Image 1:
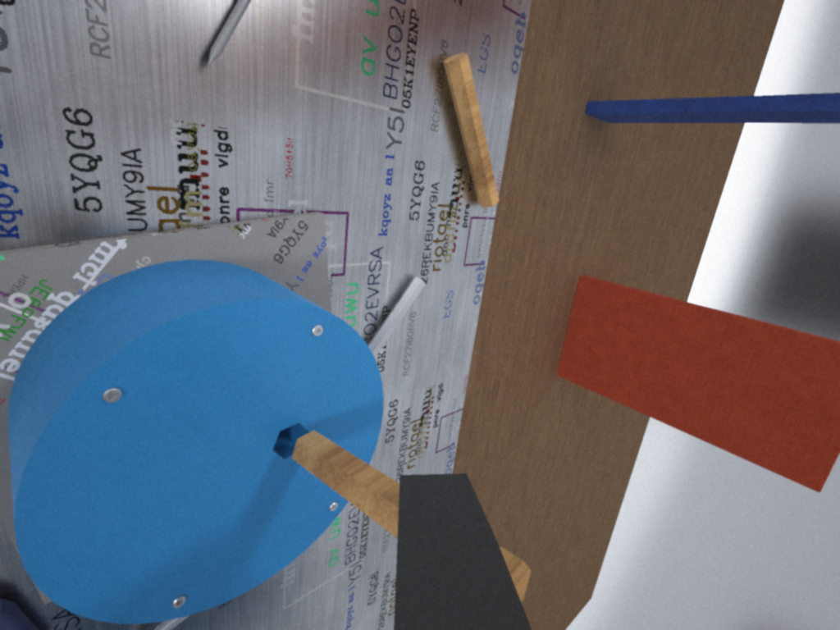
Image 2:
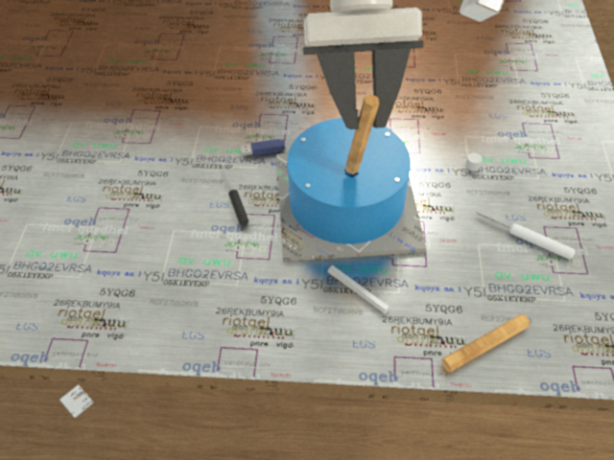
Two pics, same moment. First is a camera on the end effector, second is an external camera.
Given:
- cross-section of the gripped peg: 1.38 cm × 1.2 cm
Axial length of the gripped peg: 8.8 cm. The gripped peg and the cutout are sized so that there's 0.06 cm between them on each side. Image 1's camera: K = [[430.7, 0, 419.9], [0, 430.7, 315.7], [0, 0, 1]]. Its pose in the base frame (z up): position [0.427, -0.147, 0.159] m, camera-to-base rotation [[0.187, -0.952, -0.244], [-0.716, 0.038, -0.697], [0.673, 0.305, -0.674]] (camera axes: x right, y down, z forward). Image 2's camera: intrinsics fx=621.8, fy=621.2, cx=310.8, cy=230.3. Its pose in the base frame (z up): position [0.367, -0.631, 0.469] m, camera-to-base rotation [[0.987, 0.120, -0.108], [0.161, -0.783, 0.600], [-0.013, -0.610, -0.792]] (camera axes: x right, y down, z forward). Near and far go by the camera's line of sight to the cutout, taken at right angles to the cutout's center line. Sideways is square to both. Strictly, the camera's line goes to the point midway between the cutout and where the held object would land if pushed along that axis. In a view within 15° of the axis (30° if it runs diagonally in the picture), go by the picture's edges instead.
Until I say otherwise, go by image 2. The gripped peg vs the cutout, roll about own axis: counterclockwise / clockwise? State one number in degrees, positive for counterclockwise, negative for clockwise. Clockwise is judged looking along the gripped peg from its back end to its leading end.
0

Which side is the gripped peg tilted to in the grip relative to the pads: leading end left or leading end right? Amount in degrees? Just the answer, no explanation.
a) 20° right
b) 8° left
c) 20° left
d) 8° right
b

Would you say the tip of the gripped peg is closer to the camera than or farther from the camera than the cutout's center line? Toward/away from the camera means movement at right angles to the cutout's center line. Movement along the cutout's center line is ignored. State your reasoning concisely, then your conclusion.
Image 2: leading end at [351, 168], cutout at [351, 171]
Image 1: leading end at [308, 448], cutout at [291, 440]
Let g be the gap along the axis, d the offset away from image 2's camera, and s the offset to the right in image 2
s ≈ 0.2 mm
In image 2 it looks 3.2 mm out along the axis: 0.68 g + 0.73 d = 3.2
In image 1 it looks 6.3 mm out along the axis: 0.69 g - 0.41 d - 0.6 s = 6.3
Solving: g = 7.7 mm, d = -2.8 mm
Answer: Closer

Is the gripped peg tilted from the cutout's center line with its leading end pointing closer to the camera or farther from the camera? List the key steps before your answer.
Leading end at [351, 168]
50 mm back along its center line: [362, 131]
If it were straight, that would be at [354, 129]
The difference has a component of 1.5 px closer to the camera
At about 0.79 px/mm, that's 1.5 / 0.79 = 1.9 mm
Its back end leans asin(1.9 / 50) = 2° that way, so its leading end points farther from the camera
Answer: Farther

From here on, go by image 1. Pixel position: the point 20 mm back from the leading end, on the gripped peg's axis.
[340, 470]

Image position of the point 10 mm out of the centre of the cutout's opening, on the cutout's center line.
[304, 454]

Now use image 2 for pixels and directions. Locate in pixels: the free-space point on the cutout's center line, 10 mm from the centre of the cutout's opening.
[351, 164]

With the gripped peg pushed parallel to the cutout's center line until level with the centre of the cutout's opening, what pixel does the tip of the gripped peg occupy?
[351, 174]

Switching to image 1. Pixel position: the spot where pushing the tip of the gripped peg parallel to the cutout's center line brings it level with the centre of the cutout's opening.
[298, 438]

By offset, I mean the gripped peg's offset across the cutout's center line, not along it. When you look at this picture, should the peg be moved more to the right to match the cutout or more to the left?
left

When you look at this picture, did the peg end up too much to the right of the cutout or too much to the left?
right
